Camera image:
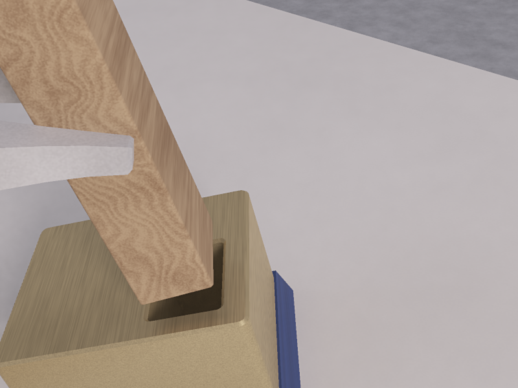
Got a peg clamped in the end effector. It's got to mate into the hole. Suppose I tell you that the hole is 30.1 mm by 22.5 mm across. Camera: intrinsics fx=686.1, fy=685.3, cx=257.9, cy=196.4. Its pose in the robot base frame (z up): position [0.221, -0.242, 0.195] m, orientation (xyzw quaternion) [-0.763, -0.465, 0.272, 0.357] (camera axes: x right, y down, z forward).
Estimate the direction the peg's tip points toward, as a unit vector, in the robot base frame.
[0.06, 0.20, -0.98]

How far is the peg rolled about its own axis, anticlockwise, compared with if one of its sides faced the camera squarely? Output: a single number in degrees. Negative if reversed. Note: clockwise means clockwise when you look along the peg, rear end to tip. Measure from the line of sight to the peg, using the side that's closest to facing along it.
-20

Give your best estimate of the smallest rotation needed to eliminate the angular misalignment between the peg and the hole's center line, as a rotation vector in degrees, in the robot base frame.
[-4, 0, 0]

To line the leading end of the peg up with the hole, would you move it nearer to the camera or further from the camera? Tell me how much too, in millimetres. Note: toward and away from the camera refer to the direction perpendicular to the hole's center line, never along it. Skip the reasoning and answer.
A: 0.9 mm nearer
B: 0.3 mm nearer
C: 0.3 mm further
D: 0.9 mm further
D

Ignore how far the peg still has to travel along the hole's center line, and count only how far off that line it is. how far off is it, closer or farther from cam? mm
closer, 0.9 mm

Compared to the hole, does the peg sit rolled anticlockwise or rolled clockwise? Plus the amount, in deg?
anticlockwise, 2 deg

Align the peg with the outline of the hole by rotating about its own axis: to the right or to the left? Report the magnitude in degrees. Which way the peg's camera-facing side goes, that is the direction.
left, 2 deg

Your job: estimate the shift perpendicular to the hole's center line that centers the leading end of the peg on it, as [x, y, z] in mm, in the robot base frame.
[-0.9, 0.5, 0.0]

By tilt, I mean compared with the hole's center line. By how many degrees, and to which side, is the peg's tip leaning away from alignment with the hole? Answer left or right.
4 degrees, right

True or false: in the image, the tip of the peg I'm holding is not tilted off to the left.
True

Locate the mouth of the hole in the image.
(186, 277)

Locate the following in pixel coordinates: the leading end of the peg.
(178, 262)

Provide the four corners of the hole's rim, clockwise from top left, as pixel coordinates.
(156, 251), (223, 239), (220, 306), (146, 319)

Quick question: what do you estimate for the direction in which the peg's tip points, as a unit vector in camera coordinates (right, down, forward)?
[0.29, 0.75, 0.60]

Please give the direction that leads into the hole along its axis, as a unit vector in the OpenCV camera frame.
[0.23, 0.78, 0.58]

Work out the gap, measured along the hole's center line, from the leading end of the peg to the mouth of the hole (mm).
7.6 mm

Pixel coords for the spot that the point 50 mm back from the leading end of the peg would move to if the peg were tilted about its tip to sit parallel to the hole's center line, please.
(122, 122)

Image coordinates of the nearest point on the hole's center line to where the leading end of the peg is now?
(179, 259)

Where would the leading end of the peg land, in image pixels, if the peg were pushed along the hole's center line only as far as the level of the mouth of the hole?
(186, 279)

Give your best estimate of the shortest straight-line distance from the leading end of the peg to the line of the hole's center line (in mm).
1.0 mm
